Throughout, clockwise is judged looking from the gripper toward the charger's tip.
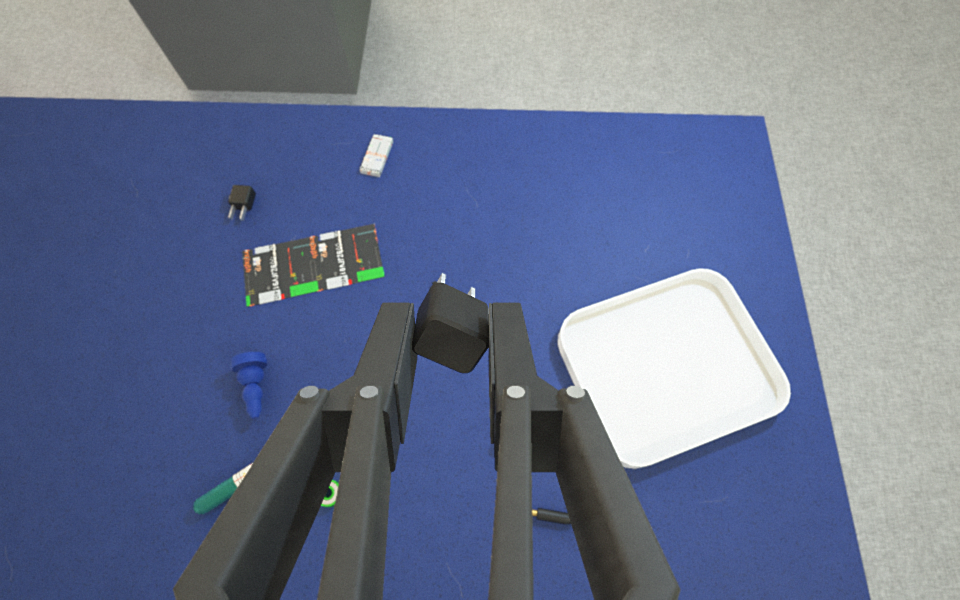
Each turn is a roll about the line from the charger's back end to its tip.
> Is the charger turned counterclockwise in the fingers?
No
